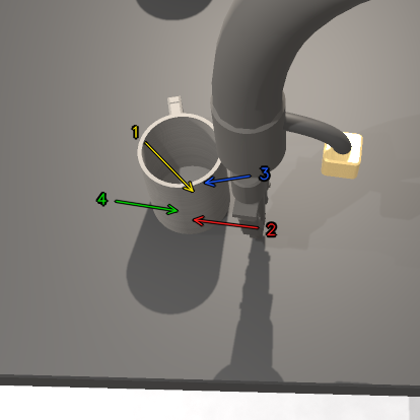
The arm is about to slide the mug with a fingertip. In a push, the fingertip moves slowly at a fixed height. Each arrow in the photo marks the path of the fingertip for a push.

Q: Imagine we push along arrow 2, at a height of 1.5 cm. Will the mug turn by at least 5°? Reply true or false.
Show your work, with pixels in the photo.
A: The push goes from (257, 227) to (194, 219).
In the photo, it goes mostly left.
The center of mass is at (186, 172). Projected to the push's height, it's at (188, 185).
The push's line passes below the center of mass.
Pushing left, below the center of mass, turns it clockwise.
Answer: true
